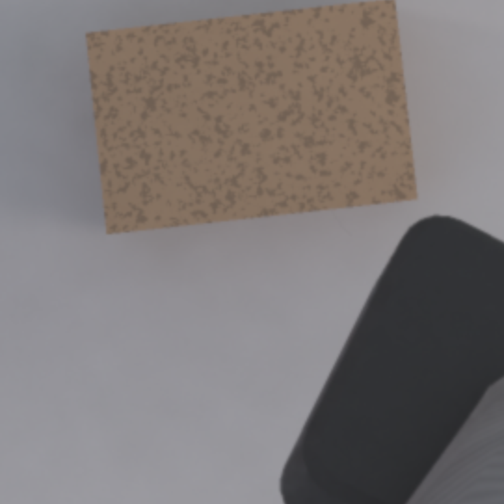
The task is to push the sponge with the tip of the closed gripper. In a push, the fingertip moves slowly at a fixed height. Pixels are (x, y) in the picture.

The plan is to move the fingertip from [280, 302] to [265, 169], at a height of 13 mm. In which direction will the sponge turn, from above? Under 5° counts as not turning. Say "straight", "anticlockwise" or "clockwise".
straight
